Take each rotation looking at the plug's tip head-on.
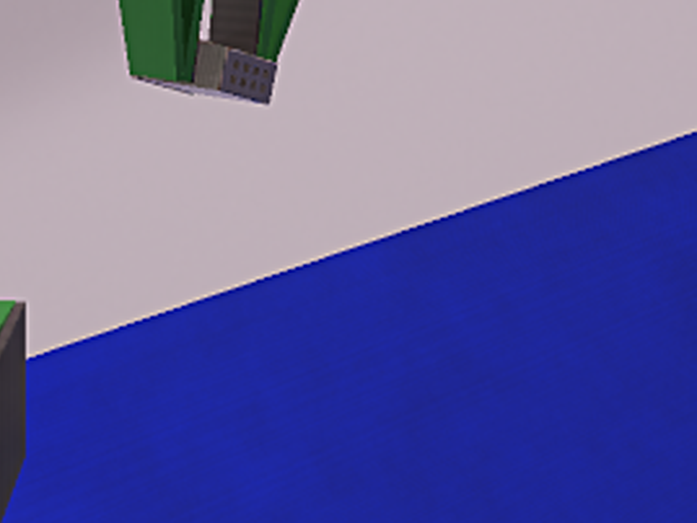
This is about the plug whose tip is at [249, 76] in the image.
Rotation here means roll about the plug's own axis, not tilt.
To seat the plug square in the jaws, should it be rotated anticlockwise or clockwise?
Anticlockwise
